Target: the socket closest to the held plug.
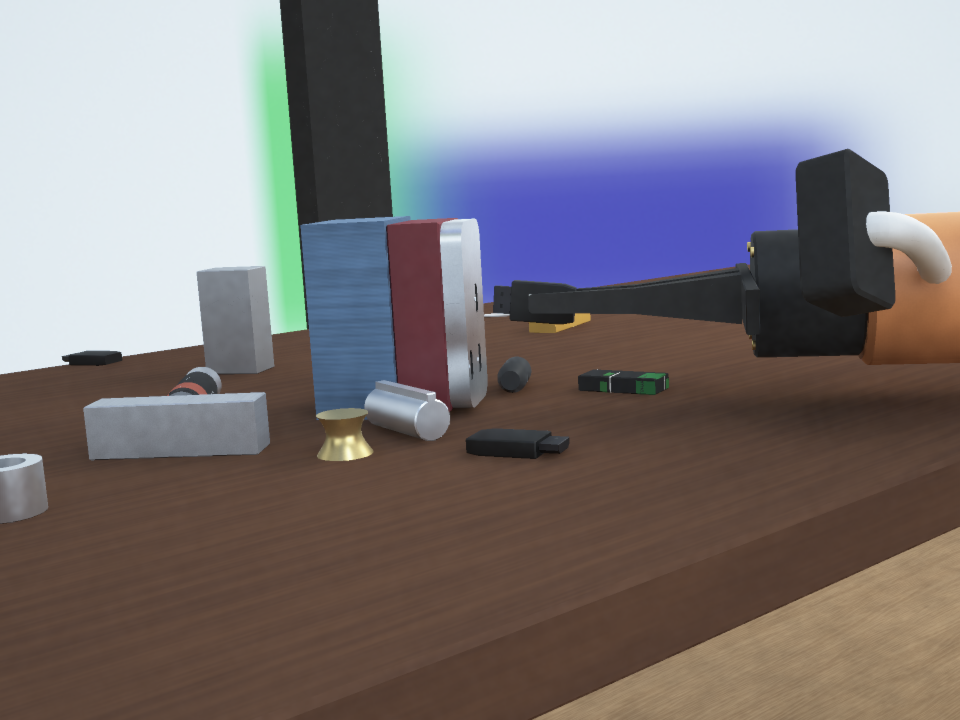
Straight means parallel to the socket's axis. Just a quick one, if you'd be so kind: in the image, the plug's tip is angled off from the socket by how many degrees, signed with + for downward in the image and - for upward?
-6°
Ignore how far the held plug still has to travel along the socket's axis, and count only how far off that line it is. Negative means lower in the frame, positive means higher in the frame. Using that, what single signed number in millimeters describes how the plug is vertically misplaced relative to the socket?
-0.9 mm
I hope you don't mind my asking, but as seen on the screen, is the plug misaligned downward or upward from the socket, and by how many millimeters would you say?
Downward, 0.9 mm
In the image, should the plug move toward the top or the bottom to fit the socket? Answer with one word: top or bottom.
top
